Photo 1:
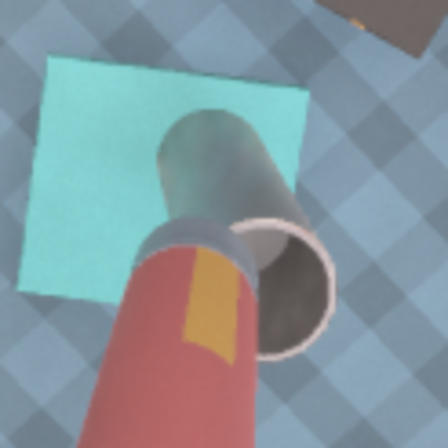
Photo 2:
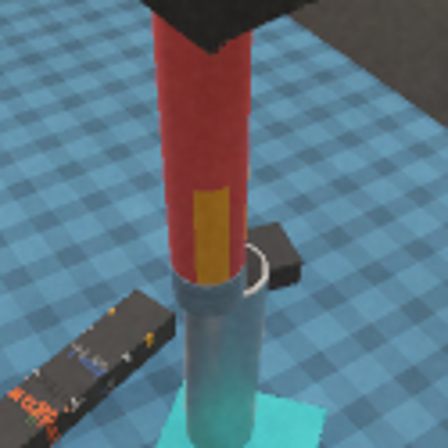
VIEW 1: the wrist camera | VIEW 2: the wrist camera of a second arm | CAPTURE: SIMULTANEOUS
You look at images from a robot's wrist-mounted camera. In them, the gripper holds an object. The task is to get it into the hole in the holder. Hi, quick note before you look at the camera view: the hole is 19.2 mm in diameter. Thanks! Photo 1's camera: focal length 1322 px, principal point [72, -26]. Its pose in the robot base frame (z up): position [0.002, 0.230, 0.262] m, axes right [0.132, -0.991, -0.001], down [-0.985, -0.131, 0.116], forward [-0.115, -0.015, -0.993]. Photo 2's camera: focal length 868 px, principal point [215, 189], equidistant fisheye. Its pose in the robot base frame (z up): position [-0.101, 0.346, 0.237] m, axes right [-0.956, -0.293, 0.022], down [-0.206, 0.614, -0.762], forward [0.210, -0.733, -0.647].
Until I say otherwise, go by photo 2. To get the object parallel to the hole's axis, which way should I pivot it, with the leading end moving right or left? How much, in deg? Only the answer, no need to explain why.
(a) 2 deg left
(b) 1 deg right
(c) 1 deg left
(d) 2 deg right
a
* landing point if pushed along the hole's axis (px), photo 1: [193, 271]
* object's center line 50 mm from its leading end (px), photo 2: [205, 148]
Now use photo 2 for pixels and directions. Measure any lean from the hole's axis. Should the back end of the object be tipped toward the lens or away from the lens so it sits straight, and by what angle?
Away from the lens, 8°
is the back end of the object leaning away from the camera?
no
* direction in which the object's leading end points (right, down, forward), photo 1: [0.14, -0.11, 0.98]
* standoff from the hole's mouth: 1 mm
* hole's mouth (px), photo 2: [226, 266]
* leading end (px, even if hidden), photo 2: [208, 289]
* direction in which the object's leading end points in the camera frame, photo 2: [0.01, 0.66, 0.75]
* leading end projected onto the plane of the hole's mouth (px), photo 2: [208, 293]
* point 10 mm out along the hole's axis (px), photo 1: [273, 318]
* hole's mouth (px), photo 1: [263, 292]
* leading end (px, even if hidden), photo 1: [194, 275]
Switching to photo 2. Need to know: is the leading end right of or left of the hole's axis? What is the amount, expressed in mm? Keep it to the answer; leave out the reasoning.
left, 4 mm
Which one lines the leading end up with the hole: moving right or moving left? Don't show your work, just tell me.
right
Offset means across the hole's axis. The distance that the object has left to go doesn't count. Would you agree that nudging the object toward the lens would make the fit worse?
Yes
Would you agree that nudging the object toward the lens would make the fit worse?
Yes
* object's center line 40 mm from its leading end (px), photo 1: [176, 391]
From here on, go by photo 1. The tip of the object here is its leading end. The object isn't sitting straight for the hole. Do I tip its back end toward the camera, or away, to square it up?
Away
